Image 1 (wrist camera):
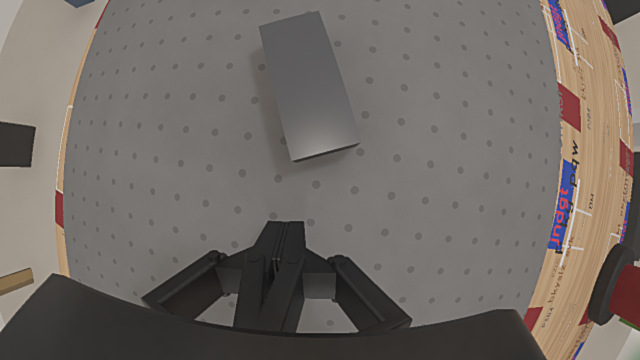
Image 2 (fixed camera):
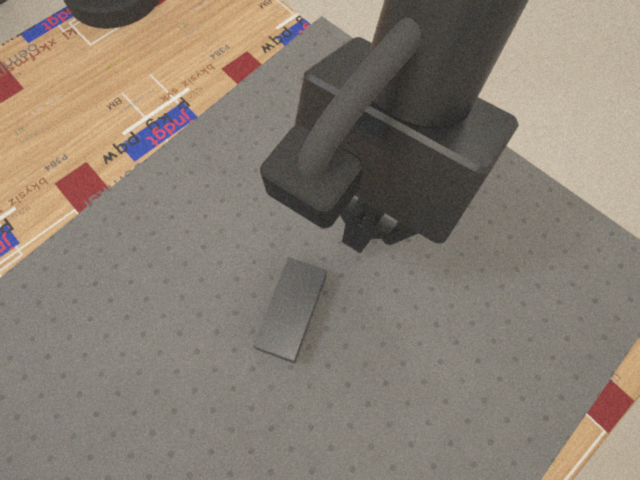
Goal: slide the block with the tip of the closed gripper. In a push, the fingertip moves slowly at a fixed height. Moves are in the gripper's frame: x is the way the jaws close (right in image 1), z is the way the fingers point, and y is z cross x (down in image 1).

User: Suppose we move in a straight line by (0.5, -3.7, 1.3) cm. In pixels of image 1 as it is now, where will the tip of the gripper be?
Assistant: (297, 144)

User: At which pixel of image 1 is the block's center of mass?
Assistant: (307, 83)

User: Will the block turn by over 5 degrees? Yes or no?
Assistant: No

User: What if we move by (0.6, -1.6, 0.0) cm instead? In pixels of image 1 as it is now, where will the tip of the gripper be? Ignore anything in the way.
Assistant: (298, 201)
